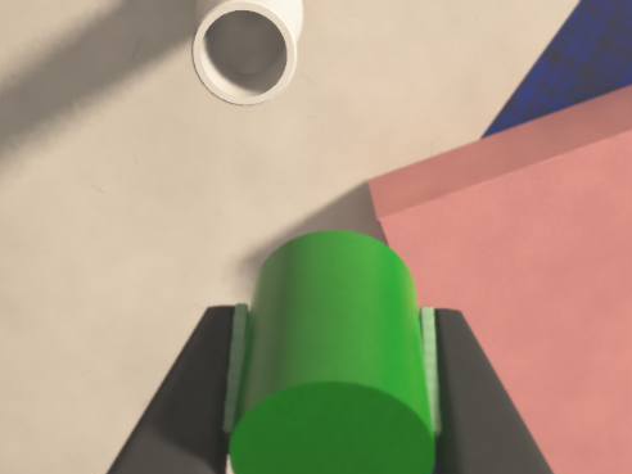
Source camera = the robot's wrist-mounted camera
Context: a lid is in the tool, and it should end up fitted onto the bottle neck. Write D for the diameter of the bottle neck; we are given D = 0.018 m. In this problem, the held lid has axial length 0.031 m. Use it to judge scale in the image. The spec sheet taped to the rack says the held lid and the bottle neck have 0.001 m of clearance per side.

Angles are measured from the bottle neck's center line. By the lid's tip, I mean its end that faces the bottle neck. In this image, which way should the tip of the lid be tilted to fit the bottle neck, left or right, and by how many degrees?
Left, 3.7 degrees

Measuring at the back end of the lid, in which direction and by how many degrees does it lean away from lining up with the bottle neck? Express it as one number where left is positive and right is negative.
+3.7°

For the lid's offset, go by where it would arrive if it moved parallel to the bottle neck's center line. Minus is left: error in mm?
13.1 mm

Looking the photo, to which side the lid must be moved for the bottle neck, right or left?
Left

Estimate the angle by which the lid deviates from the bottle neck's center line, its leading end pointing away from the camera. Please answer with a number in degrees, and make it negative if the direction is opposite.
-6.4

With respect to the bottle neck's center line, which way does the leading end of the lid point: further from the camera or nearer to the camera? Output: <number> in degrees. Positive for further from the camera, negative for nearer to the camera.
-6.4

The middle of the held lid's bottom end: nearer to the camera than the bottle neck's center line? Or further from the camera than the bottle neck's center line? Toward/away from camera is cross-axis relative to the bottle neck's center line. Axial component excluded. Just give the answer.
further

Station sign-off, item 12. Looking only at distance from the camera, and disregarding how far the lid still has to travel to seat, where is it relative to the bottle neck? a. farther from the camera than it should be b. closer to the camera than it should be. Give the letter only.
a
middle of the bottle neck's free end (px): (244, 54)
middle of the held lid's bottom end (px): (334, 299)
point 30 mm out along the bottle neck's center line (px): (237, 105)
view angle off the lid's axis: 35.4°
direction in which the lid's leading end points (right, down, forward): [0.01, -0.59, 0.81]

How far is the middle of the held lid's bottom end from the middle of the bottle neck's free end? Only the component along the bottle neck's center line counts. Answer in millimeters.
Can't tell exactly from nearly end-on: roughly 30 to 47 mm. A side view would settle it.
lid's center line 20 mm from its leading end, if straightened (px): (343, 379)
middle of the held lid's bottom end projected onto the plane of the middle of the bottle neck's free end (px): (320, 184)
